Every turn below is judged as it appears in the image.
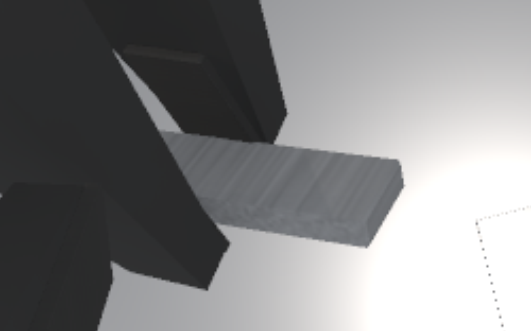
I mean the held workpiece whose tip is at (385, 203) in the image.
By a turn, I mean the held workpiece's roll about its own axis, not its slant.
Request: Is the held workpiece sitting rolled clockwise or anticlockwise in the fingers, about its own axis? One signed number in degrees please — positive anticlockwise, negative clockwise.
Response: -21
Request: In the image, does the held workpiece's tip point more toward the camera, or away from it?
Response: Toward
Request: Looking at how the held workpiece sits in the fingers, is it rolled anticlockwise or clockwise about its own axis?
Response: Clockwise
